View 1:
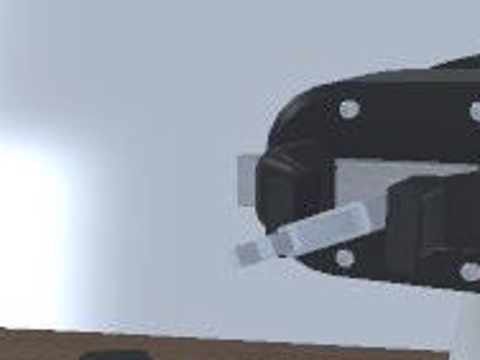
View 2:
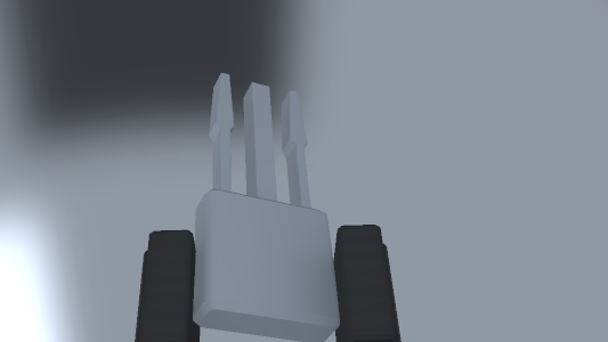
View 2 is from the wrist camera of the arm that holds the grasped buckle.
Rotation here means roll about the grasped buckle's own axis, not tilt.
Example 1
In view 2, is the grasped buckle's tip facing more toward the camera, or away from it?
away
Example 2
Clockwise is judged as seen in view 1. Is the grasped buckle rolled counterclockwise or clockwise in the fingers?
counterclockwise
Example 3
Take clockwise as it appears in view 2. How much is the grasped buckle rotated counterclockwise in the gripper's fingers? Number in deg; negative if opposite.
-23.1
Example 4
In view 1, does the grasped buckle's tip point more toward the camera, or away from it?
toward
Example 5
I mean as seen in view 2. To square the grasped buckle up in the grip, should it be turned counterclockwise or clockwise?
counterclockwise
